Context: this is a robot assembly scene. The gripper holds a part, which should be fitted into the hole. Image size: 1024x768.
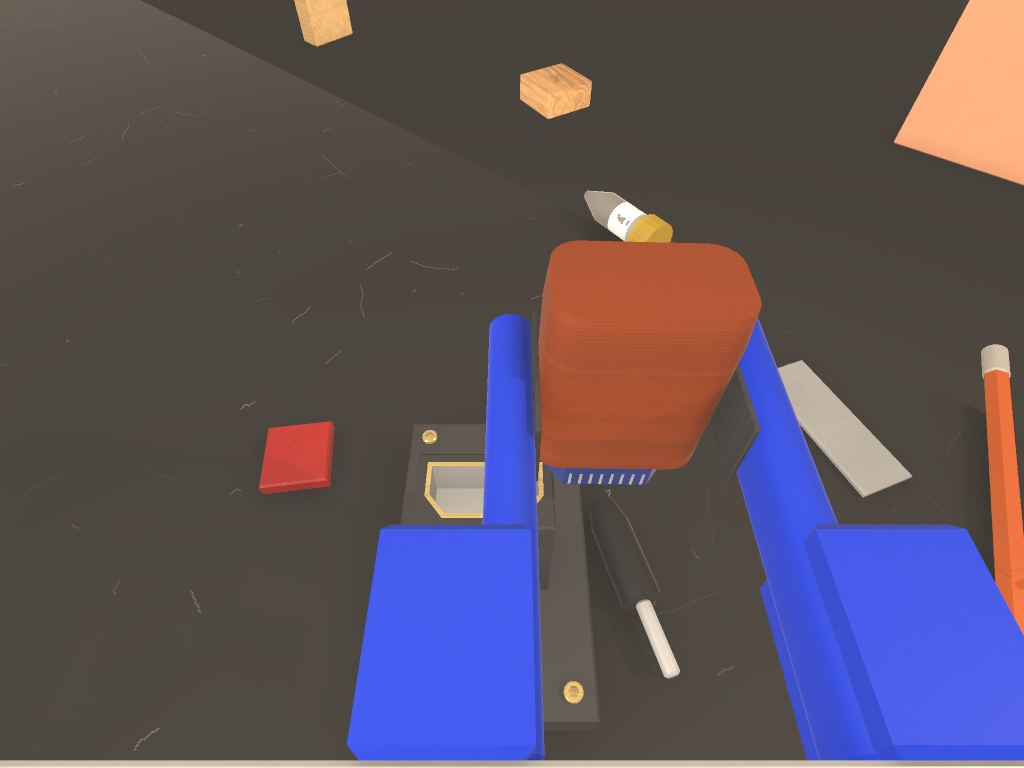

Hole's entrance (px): (484, 489)
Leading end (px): (601, 460)
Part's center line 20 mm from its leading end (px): (619, 396)
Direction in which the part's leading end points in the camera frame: [-0.03, 0.63, 0.78]
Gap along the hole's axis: 12 mm
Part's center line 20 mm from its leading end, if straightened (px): (615, 396)
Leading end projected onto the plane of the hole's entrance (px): (594, 490)

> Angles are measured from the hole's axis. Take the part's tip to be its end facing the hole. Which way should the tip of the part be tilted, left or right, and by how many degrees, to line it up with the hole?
Right, 1.6 degrees

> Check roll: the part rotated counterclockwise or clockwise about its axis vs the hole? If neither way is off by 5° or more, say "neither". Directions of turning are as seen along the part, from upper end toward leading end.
neither

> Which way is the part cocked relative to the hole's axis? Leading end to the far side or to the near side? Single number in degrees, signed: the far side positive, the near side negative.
0.2

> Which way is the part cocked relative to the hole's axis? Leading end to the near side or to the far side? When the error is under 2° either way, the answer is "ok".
ok

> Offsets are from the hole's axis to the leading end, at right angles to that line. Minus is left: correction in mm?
-23 mm

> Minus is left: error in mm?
23 mm

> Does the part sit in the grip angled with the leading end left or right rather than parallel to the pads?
Left
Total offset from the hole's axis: 23 mm
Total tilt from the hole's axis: 1.6°
